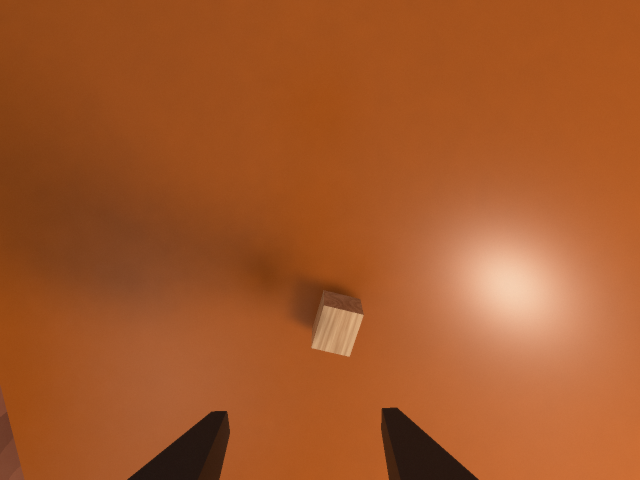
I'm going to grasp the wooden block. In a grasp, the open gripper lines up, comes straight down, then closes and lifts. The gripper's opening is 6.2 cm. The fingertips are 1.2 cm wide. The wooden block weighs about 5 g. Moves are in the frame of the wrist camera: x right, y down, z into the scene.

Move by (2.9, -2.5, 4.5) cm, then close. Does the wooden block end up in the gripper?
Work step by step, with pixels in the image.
Open fingertips: (304, 332) and (422, 329)
Their height above the table: 0.6 cm
Way in: clear.
The fingers overlap it by 1.0 cm from their tips.
Width at the pads: 2.0 cm
Once gripped, the pads press on it head-on.
Weight: about 5 g
Center of mass: (336, 322), 0.7 cm horizontally from the middle of where it's gripped
The pads can hold that.
Answer: Yes

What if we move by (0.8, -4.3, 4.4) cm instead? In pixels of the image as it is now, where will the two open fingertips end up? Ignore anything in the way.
(264, 298) and (382, 295)
